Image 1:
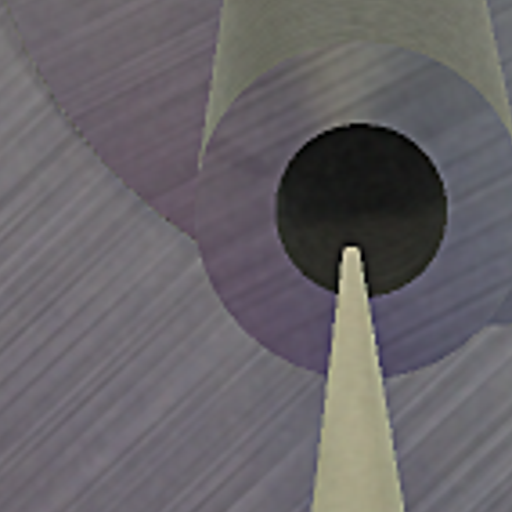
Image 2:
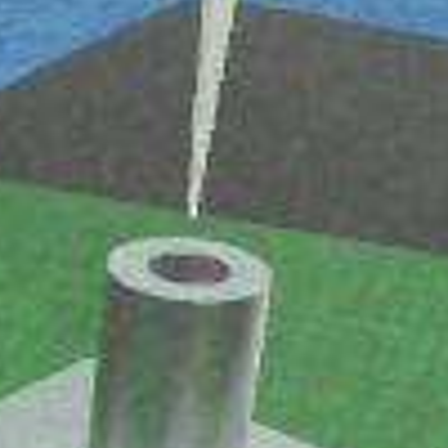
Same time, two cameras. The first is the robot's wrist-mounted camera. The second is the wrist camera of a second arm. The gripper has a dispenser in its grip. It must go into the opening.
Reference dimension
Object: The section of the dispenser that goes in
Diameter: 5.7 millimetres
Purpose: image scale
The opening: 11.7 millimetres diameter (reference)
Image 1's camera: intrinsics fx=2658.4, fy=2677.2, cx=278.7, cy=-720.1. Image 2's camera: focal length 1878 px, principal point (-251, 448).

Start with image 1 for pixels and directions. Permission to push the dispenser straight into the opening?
Yes. It's lined up and straight, so guide it straight in.
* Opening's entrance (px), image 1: (361, 210)
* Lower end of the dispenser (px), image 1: (351, 255)
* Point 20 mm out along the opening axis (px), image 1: (365, 325)
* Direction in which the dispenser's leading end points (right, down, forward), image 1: [0.02, 0.00, 1.00]
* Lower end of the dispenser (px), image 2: (191, 215)
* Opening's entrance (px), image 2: (188, 268)
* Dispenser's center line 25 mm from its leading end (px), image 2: (214, 37)
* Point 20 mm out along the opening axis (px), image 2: (206, 131)
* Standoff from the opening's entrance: 7.7 mm
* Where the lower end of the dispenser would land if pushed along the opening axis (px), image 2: (184, 266)
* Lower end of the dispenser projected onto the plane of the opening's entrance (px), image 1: (350, 214)
